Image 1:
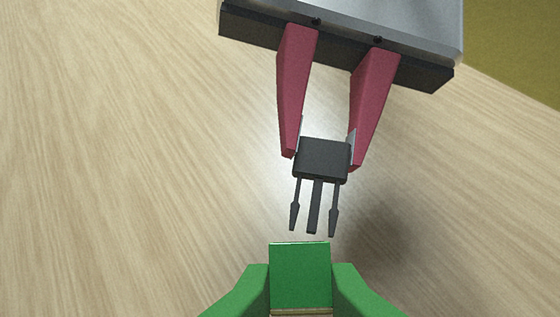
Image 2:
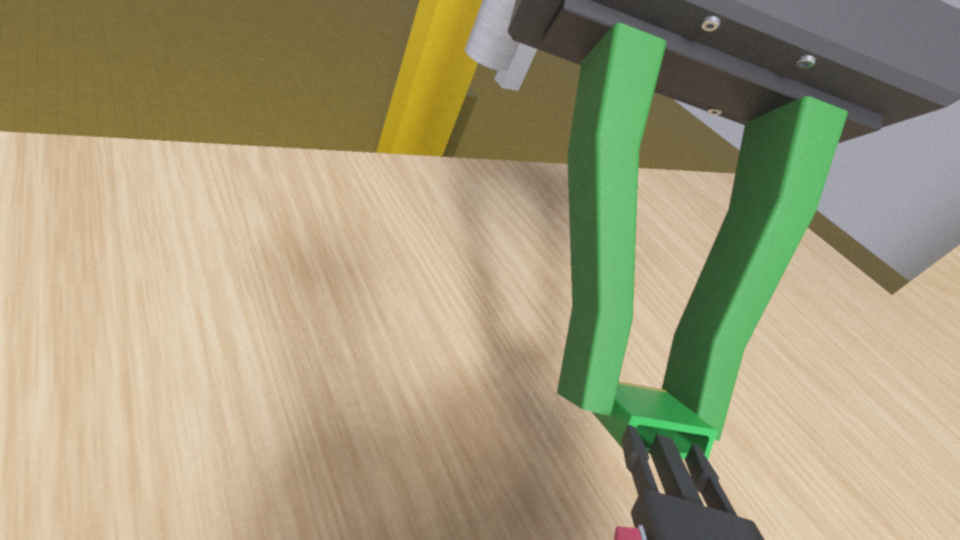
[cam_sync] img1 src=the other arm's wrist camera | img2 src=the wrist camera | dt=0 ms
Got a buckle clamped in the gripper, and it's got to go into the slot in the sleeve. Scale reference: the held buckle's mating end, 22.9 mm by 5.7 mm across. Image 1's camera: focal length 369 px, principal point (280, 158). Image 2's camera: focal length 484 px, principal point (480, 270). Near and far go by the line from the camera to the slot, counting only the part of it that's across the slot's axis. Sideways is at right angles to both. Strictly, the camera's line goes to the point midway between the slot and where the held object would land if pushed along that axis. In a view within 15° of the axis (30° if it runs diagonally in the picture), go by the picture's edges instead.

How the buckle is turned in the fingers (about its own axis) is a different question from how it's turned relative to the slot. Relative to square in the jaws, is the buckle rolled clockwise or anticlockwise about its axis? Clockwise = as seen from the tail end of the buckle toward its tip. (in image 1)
clockwise
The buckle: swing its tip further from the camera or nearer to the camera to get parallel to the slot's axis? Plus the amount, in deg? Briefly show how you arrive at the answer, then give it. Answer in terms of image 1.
If it were straight, the buckle would be seen about 88° from end-on
It's seen about 99° from end-on
Its tail end leans 99 - 88 = 11° further from the camera, so its tip points nearer to the camera
Answer: 11 deg further
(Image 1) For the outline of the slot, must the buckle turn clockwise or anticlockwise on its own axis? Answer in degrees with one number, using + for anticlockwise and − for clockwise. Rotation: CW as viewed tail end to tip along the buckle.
2
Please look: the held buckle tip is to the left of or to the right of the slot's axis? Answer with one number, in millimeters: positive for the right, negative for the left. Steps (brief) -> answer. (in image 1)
Tip at (310, 233), slot at (298, 242)
Gap along the axis ≈ 3.8 mm
Pushed straight in, it lands at (311, 241)
Its miss has a component of 12.5 px to the right
Scale that way ≈ 2.19 px/mm
Offset = 12.5 / 2.19 = 5.7 mm
Answer: 5.7
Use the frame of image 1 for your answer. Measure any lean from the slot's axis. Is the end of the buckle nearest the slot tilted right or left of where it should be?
left
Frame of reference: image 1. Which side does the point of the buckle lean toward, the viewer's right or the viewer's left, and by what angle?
The viewer's left, 11°
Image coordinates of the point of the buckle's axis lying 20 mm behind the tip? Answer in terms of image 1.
(316, 191)
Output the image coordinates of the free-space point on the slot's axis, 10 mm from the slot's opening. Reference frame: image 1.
(297, 219)
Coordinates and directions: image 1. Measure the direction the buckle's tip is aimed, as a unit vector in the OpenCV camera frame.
[-0.17, 0.92, -0.34]
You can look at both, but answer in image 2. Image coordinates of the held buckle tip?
(660, 443)
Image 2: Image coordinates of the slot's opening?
(671, 440)
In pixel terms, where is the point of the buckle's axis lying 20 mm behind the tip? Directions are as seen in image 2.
(682, 496)
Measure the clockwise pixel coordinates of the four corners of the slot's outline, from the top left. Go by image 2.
(636, 423), (710, 436), (704, 456), (630, 445)
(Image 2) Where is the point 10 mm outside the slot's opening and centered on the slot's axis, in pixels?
(691, 459)
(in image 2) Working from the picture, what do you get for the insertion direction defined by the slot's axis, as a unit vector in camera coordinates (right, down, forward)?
[-0.15, -0.16, 0.98]
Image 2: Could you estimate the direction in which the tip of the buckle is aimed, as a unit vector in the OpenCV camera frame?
[0.09, -0.28, 0.96]
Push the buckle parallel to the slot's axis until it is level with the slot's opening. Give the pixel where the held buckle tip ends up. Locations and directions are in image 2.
(653, 436)
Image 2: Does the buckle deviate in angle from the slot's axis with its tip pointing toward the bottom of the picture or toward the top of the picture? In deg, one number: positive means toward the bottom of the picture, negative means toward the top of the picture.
-15
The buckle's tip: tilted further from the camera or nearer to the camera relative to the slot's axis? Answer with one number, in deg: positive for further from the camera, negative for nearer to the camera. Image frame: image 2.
5
